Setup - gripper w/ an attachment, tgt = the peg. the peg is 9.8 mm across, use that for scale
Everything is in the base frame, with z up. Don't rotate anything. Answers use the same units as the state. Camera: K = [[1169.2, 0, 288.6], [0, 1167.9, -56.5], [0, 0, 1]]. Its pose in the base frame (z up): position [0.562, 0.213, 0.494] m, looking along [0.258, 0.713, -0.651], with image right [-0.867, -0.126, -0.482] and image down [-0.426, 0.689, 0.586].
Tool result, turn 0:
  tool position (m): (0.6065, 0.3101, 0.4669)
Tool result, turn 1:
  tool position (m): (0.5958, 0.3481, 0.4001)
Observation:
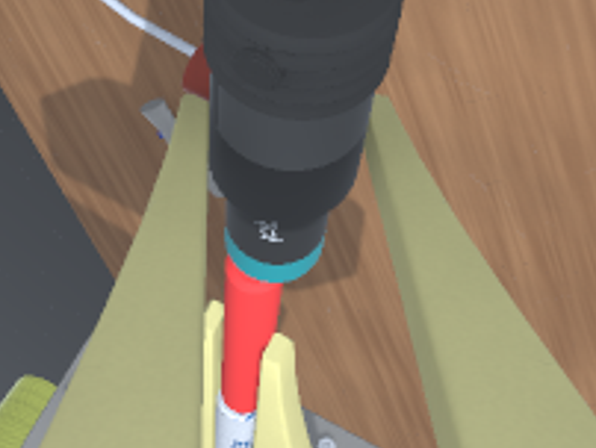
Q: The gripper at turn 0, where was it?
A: (0.6065, 0.3101, 0.4669)
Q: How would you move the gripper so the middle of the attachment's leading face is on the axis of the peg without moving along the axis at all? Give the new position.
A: (0.5979, 0.3483, 0.4015)
